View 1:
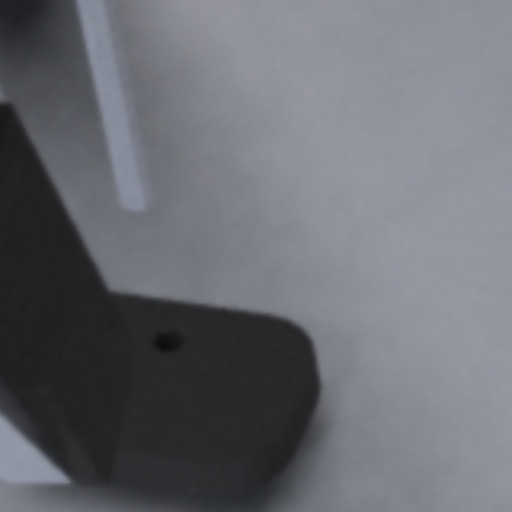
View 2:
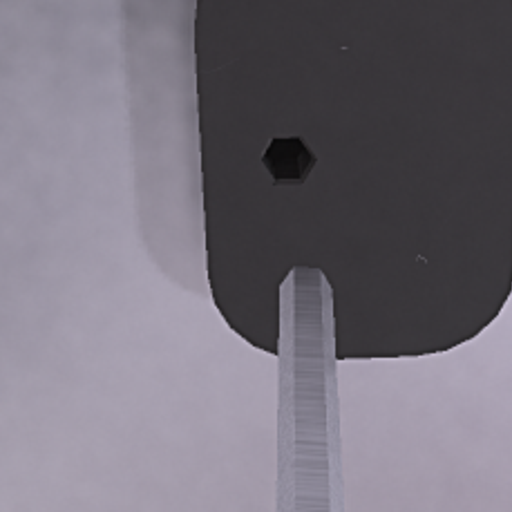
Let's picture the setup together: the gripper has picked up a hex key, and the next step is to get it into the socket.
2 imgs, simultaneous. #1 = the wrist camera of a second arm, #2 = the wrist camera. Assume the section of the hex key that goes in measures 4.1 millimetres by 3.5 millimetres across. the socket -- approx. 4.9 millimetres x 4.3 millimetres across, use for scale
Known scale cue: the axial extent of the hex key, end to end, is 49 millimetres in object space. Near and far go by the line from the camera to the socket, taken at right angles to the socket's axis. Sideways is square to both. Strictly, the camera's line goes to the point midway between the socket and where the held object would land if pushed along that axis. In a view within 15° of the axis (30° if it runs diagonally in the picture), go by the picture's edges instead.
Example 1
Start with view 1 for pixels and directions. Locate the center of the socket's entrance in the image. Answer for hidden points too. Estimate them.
(169, 339)

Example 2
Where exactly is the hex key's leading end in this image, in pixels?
(137, 204)

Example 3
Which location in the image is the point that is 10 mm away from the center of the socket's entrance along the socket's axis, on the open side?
(155, 287)

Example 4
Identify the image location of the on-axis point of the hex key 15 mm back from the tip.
(116, 104)

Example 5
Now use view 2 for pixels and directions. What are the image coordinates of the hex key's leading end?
(305, 286)

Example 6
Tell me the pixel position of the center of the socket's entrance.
(287, 160)

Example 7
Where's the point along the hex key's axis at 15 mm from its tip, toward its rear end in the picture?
(308, 394)

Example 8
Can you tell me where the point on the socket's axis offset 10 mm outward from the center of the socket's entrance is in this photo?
(293, 208)

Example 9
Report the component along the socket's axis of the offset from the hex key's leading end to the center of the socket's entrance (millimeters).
25

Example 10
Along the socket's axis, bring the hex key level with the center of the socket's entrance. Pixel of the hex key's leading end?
(288, 153)

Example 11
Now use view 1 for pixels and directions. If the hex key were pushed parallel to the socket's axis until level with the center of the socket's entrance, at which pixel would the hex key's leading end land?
(174, 340)

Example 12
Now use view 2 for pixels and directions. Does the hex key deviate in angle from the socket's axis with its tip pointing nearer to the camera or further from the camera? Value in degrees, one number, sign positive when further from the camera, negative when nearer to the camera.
2

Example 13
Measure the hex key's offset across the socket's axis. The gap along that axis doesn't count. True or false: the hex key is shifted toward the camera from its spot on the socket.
True

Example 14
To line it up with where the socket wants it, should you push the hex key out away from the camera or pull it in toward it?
Push out
